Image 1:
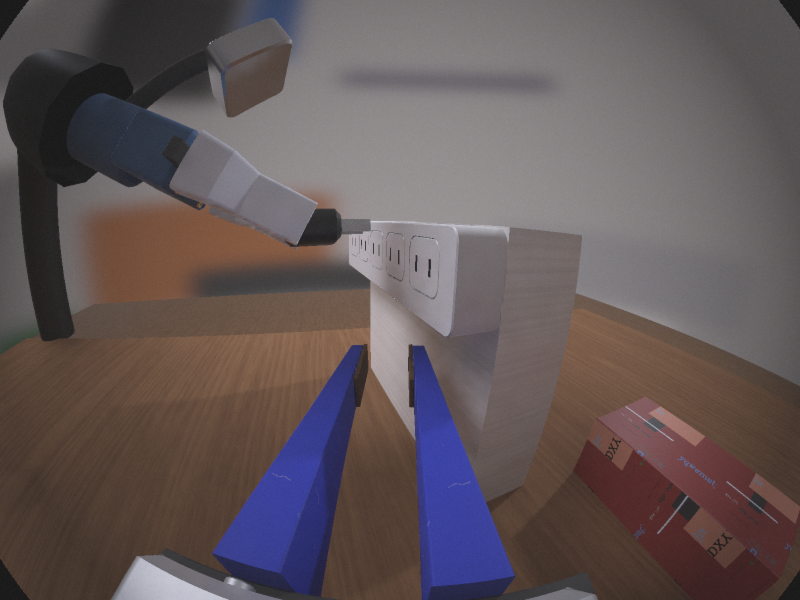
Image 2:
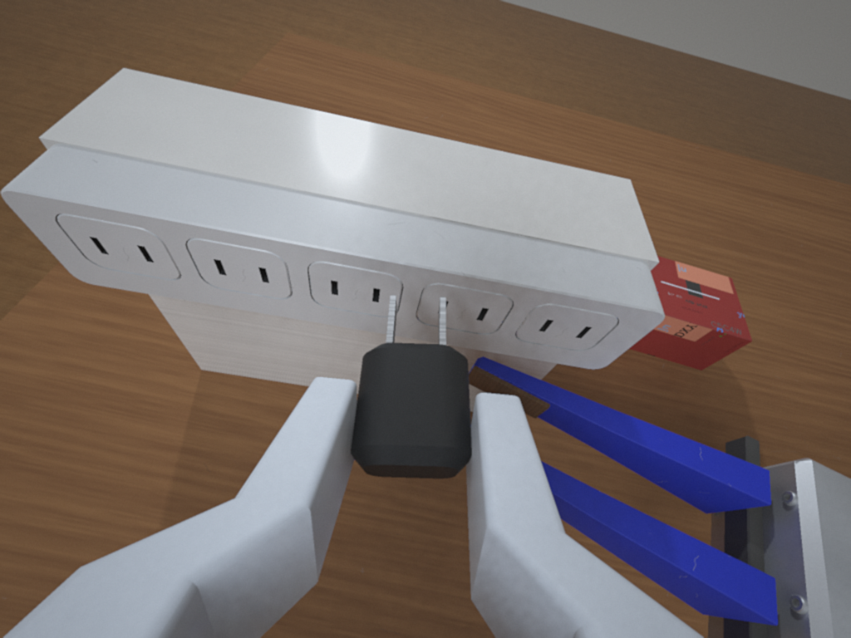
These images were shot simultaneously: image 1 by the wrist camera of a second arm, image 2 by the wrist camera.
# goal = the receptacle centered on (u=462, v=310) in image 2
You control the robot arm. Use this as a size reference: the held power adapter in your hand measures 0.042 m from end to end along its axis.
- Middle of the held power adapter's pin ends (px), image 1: [366, 226]
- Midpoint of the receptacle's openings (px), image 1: [394, 255]
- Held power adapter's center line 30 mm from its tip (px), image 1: [309, 228]
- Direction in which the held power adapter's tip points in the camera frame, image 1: [0.91, -0.09, 0.41]
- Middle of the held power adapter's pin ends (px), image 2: [417, 302]
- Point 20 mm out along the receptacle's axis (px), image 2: [460, 367]
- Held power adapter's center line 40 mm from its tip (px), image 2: [411, 459]
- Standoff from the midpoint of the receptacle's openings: 10 mm
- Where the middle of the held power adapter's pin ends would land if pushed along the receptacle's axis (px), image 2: [421, 273]
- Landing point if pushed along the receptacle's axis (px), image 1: [385, 226]
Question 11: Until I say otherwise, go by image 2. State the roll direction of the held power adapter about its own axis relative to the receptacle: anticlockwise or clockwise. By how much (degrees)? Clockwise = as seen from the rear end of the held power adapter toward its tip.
Anticlockwise, 8 degrees
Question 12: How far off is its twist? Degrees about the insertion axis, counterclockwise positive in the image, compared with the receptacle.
+8
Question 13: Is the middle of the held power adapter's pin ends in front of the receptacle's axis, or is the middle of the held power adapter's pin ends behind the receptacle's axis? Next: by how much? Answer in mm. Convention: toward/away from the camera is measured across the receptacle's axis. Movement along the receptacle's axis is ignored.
In front, 16 mm
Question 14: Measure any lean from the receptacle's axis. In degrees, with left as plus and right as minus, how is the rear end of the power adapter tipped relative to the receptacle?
-4°
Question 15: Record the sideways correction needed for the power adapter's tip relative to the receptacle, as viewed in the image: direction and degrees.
Right, 4°
